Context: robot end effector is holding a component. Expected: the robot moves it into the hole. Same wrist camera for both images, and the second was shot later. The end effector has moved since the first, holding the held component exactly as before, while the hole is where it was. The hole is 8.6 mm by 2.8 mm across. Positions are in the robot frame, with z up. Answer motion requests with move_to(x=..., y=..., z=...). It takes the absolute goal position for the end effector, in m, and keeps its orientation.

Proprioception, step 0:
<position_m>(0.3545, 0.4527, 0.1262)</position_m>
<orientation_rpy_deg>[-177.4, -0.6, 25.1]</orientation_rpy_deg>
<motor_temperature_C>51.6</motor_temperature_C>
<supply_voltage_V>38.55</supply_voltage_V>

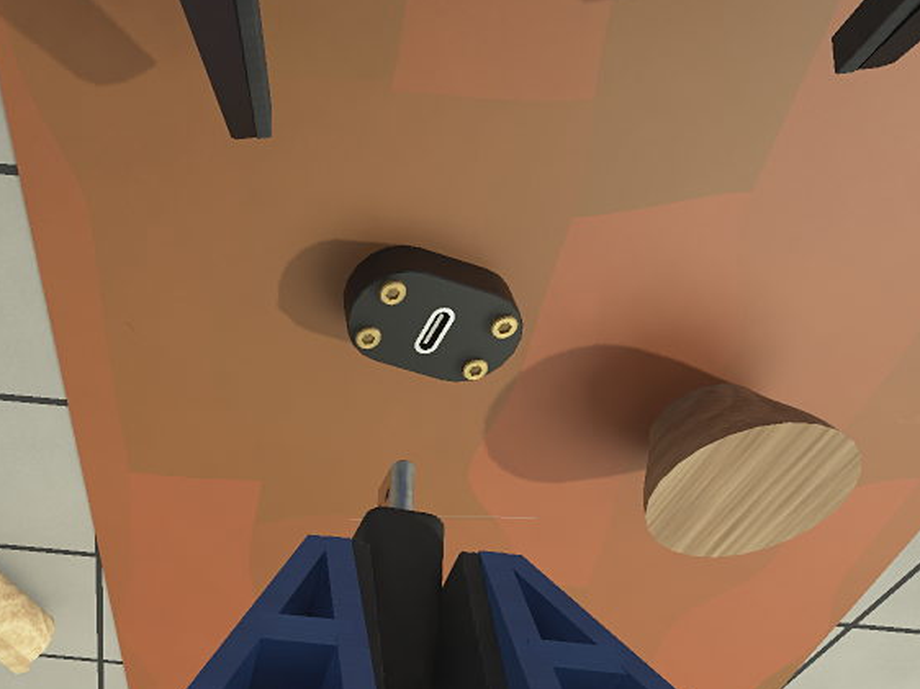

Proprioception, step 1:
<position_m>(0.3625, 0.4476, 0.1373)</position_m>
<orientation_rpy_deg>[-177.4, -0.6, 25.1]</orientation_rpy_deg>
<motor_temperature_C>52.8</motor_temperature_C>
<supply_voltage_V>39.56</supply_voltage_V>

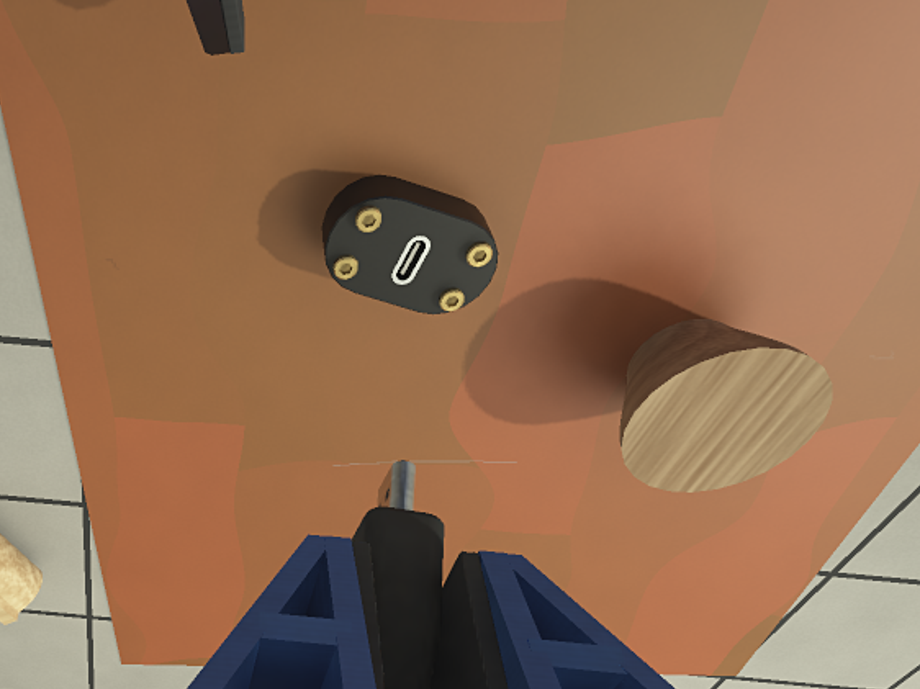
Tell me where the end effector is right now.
(0.3625, 0.4476, 0.1373)
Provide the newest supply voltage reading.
39.56 V
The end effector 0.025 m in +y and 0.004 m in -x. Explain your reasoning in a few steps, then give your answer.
Now at (0.3625, 0.4476, 0.1373)
Move by (-0.0040, 0.0250, 0.0000)
x: 0.3625 - 0.0040 = 0.3585
y: 0.4476 + 0.0250 = 0.4726
z: 0.1373 + 0.0000 = 0.1373
So: move_to(x=0.3585, y=0.4726, z=0.1373)
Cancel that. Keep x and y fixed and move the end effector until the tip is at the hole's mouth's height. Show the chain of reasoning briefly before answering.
Now at (0.3625, 0.4476, 0.1373)
Move by (0.0000, 0.0000, -0.0779)
x: 0.3625 + 0.0000 = 0.3625
y: 0.4476 + 0.0000 = 0.4476
z: 0.1373 - 0.0779 = 0.0594
So: move_to(x=0.3625, y=0.4476, z=0.0594)
